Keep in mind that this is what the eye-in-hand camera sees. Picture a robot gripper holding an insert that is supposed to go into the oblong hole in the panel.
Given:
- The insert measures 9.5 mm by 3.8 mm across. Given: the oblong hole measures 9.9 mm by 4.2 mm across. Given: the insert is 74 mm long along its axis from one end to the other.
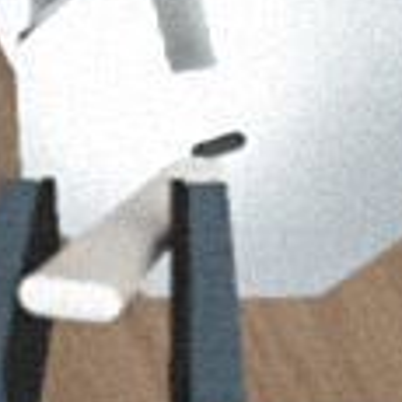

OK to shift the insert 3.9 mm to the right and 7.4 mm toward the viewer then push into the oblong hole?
No. That move goes the wrong way. Swing the insert's tail end 9° to the right and 28° away from the viewer, pivoting on its tip. Roll it 20° anticlockwise, as seen from its tail end. Shift the insert 3.9 mm to the right and 7.4 mm away from the viewer. Then push it straight in.
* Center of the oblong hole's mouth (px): [218, 146]
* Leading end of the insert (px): [196, 168]
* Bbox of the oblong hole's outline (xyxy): [191, 132, 245, 161]
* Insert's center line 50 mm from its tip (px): [126, 241]
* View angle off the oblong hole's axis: 36°
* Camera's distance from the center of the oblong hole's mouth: 18.4 cm
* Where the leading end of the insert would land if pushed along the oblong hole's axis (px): [192, 114]
